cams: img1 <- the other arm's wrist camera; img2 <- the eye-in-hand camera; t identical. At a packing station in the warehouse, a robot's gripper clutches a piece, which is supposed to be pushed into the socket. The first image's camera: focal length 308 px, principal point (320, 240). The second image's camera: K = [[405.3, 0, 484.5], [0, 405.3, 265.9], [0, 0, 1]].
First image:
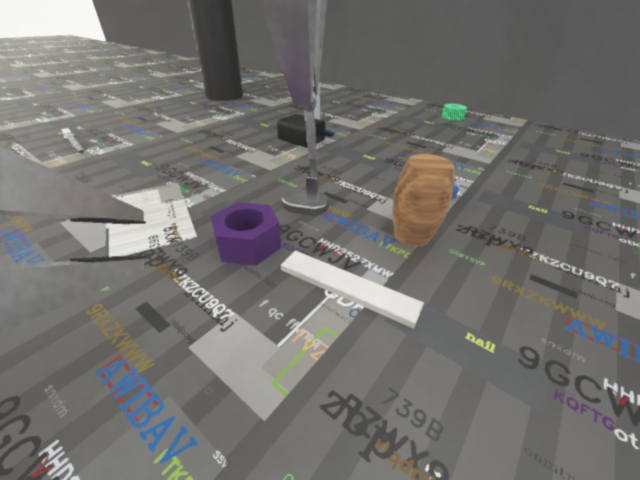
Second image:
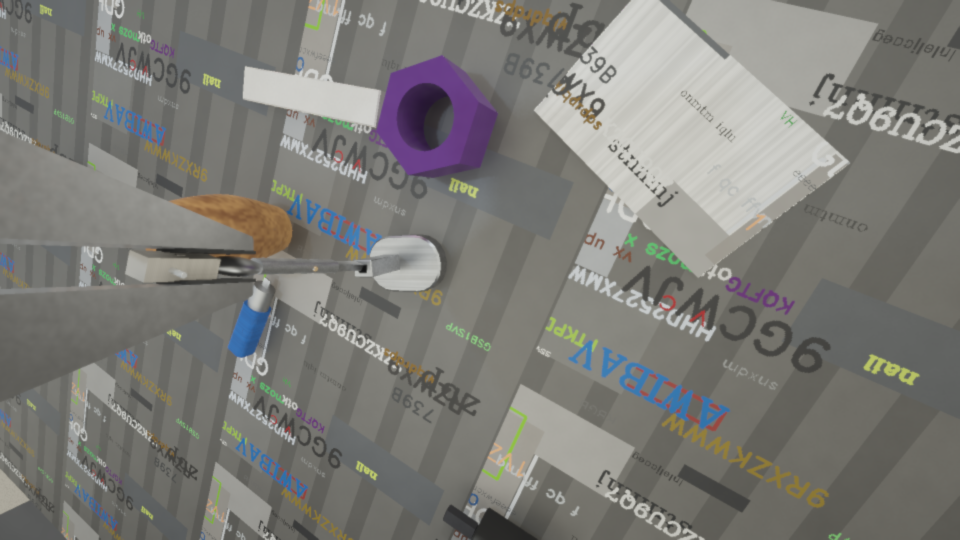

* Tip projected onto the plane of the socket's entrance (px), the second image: (358, 266)
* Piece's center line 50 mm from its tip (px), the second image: (248, 266)
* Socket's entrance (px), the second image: (362, 268)
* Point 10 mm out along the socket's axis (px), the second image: (345, 272)
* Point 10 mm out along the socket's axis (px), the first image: (312, 162)
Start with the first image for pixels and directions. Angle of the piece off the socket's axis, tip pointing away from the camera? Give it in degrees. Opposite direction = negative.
7
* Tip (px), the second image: (358, 266)
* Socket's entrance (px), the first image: (312, 175)
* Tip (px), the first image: (314, 176)
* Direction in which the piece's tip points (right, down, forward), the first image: [0.06, 0.70, 0.71]
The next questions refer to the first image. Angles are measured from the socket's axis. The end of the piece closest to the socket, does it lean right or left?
It leans right.
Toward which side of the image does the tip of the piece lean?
Right
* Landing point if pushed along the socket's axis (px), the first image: (314, 176)
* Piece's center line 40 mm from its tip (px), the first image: (310, 122)
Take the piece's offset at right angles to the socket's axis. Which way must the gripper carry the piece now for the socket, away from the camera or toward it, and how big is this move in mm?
Away from the camera, 1.5 mm.
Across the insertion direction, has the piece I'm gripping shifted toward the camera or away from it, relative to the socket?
It has shifted toward the camera.
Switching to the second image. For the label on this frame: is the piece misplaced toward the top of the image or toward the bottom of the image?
Top
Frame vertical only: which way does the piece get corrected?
Toward the bottom
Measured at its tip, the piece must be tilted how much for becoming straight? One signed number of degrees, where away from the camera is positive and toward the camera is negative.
-4°
